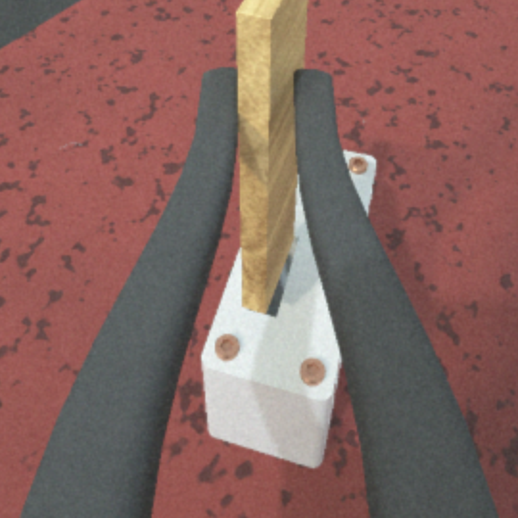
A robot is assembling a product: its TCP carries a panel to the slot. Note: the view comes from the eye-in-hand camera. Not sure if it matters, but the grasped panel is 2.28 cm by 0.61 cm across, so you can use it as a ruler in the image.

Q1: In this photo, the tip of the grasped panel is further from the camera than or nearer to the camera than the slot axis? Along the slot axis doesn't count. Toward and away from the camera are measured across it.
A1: nearer
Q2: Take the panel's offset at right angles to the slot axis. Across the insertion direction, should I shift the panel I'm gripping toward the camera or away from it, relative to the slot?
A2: I should shift it away from the camera.
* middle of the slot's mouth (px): x=274, y=271
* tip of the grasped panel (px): x=269, y=271
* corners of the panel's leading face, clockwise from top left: x=272, y=232, x=293, y=239, x=265, y=315, x=242, y=307
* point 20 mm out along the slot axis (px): x=275, y=226
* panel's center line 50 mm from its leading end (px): x=272, y=137
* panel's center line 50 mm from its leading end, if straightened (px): x=272, y=137
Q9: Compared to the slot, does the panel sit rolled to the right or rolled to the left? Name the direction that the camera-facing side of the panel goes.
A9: left
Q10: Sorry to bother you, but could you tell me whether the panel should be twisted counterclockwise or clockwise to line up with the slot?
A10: Counterclockwise
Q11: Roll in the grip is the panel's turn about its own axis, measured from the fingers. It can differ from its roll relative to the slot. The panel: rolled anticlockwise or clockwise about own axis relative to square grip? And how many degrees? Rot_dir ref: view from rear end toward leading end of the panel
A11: clockwise, 19 degrees
